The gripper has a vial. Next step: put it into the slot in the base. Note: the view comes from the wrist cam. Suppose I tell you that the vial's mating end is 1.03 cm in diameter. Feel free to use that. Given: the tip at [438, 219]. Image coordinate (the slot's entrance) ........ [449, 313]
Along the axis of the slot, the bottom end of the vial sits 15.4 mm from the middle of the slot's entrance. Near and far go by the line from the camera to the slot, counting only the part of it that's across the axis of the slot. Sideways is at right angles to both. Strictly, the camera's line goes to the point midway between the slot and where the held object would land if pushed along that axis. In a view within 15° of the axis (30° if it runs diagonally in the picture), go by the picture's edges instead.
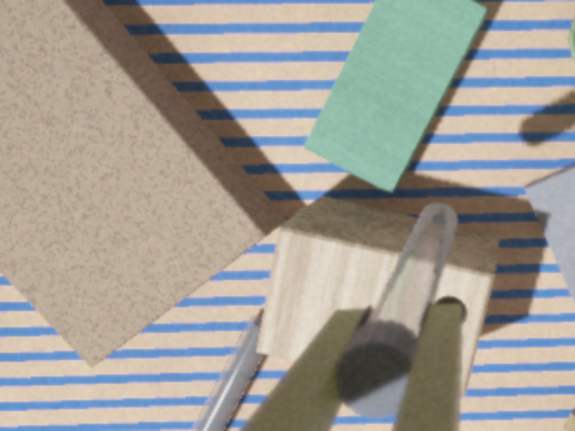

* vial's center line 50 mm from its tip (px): [416, 277]
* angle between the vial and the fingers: 0°
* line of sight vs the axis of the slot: 20°
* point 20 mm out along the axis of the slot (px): [442, 336]
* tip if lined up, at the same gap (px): [444, 331]
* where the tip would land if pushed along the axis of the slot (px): [444, 208]

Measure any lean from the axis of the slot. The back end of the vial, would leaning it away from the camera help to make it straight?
No

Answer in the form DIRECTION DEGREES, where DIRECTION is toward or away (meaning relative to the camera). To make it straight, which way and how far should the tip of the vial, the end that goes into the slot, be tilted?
away 2

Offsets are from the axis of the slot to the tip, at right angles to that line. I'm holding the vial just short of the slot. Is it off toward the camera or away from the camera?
It's off toward the camera.

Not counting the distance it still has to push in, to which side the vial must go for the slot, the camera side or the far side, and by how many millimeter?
To the far side, 30.2 mm.
